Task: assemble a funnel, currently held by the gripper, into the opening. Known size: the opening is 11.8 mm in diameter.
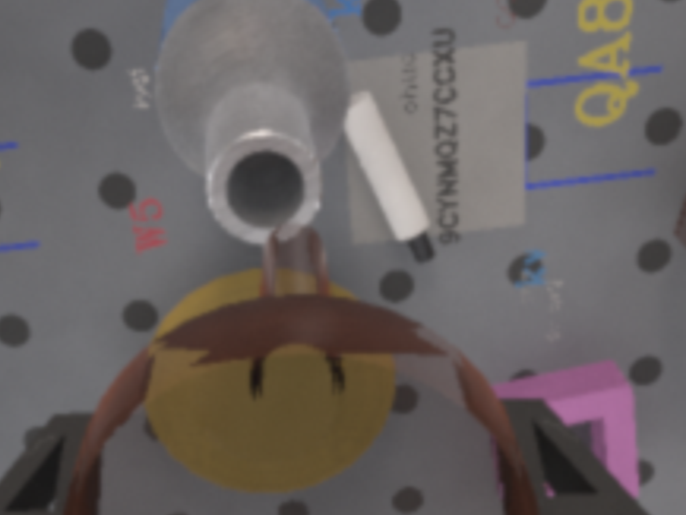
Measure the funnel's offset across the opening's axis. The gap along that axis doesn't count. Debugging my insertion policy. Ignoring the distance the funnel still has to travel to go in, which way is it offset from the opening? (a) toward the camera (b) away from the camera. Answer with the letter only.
b
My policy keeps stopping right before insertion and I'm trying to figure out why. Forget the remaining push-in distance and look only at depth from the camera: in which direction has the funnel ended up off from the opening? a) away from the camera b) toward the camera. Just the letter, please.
a
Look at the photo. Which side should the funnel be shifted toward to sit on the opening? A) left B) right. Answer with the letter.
A
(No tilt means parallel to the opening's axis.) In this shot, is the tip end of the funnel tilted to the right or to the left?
It's tilted to the right.
